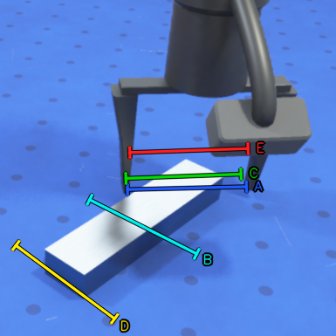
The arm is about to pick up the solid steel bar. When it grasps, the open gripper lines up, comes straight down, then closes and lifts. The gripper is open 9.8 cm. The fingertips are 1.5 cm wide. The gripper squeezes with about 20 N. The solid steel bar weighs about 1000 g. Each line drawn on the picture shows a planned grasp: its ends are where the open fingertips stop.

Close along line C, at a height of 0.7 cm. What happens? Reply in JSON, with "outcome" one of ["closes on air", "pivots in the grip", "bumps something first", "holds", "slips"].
{"outcome": "slips"}
